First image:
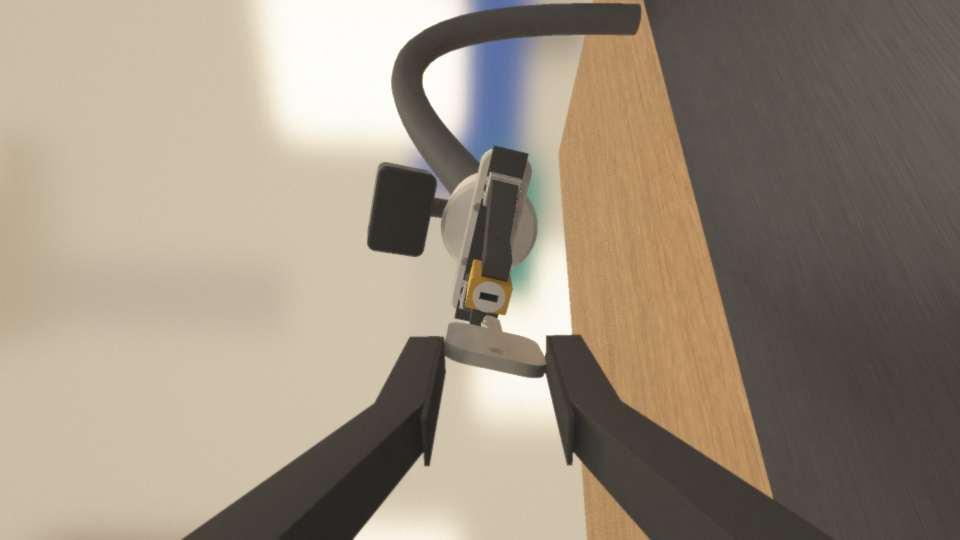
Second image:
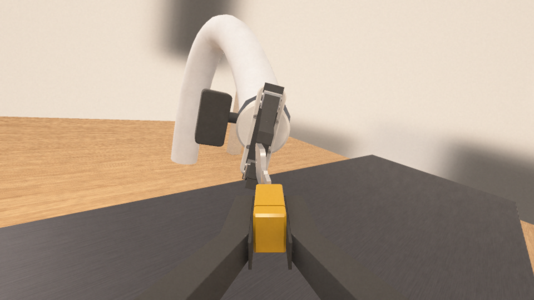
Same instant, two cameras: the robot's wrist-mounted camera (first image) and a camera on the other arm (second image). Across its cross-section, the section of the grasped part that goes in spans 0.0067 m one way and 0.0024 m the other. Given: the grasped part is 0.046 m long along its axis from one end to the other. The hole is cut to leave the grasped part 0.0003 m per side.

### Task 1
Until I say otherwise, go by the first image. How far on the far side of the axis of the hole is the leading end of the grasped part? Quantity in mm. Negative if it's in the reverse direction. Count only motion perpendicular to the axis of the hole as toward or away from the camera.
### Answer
0.1

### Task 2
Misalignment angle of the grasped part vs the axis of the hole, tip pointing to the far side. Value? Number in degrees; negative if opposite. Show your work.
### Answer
Tip at (488, 319)
30 mm back along its center line: (493, 344)
If it were straight, that would be at (489, 361)
The difference has a component of 16.1 px to the near side
At about 3.28 px/mm, that's 16.1 / 3.28 = 4.9 mm
Its back end leans asin(4.9 / 30) = 9° that way, so its tip points to the far side
Final answer: 9

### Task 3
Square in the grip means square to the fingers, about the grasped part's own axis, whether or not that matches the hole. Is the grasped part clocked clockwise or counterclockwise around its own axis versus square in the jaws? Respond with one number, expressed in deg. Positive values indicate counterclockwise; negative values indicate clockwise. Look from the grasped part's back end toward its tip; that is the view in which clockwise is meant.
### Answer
-14

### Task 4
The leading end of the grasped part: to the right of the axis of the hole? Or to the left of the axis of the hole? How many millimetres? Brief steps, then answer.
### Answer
Tip at (488, 319), hole at (488, 297)
Gap along the axis ≈ 21.3 mm
Pushed straight in, it lands at (488, 297)
Its miss has a component of 0.2 px left
Scale that way ≈ 2.6 px/mm
Offset = 0.2 / 2.6 = 0.1 mm
Final answer: 0.1 mm left

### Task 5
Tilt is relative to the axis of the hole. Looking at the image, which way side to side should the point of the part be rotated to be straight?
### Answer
Right

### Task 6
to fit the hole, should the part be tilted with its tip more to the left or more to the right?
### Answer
right
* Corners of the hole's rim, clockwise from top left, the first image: (480, 291), (498, 295), (497, 302), (478, 298)
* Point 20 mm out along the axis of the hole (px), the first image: (489, 317)
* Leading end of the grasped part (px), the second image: (268, 182)
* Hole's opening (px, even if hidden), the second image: (269, 200)
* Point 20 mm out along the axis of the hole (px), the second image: (268, 183)
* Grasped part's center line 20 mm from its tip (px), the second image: (263, 170)
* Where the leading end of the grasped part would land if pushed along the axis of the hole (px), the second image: (269, 200)
